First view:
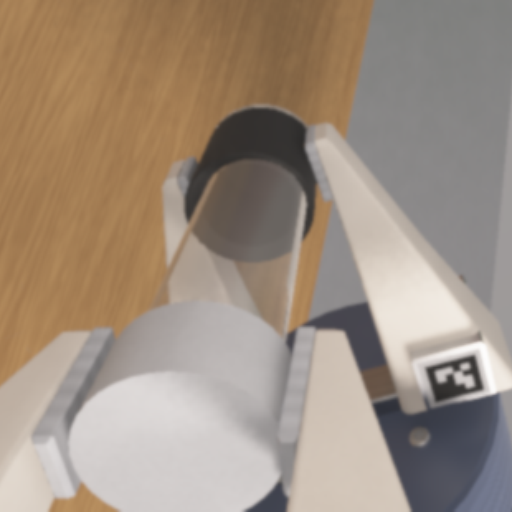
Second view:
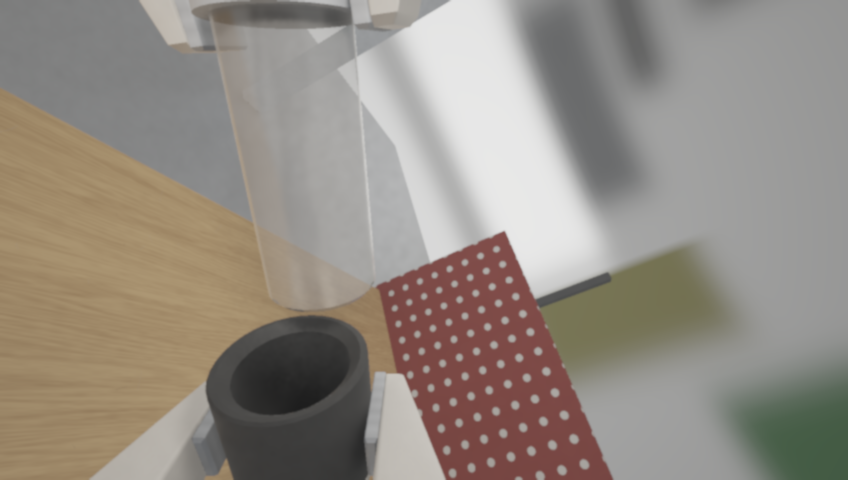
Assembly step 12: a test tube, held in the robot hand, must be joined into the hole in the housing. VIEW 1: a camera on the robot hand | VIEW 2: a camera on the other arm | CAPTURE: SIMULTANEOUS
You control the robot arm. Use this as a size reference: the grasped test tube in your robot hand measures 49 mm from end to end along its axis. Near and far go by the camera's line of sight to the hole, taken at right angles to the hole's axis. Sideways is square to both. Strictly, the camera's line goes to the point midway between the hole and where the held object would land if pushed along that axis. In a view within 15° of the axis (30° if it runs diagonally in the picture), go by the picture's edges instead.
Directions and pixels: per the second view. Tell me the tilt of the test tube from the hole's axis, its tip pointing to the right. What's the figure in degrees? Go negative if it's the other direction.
1
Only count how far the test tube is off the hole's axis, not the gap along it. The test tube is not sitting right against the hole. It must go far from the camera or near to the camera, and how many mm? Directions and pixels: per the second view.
Near to the camera, by 5 mm.
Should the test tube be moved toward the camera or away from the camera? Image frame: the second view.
toward the camera
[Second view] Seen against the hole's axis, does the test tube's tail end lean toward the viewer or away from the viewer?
Away
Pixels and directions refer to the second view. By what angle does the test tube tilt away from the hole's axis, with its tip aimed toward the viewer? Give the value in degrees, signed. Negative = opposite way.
2
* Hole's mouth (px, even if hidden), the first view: [249, 210]
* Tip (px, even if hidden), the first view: [256, 201]
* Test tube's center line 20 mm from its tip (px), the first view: [234, 272]
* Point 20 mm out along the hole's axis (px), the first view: [233, 277]
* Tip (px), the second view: [324, 286]
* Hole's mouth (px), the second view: [291, 358]
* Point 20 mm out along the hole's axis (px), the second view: [269, 246]
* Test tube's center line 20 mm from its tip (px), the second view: [306, 166]
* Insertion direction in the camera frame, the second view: [0.00, 0.91, 0.41]
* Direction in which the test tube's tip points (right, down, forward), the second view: [0.02, 0.92, 0.39]
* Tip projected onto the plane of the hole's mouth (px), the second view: [330, 332]
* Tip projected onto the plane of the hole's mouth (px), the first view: [262, 174]
